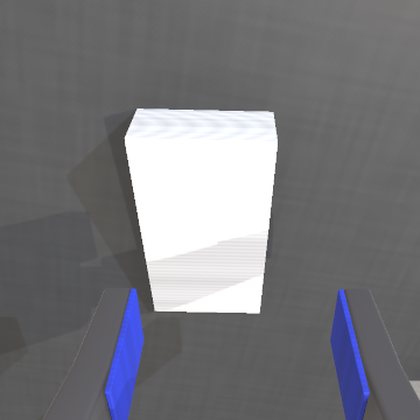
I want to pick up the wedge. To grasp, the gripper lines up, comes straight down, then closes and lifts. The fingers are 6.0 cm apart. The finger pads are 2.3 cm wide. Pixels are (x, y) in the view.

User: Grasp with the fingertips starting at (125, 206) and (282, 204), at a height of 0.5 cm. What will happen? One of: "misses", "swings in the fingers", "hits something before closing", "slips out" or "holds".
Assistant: holds
